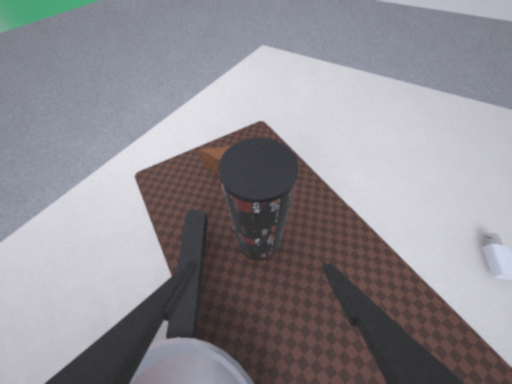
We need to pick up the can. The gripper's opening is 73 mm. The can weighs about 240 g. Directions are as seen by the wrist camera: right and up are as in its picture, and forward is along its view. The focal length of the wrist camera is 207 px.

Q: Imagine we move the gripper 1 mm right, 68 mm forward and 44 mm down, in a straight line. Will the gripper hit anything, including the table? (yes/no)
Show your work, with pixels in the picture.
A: Path of the gripper's tip: [260, 265] to [259, 287]
Height above the table: 114 mm to 33 mm
Nothing is in the way.
Answer: no
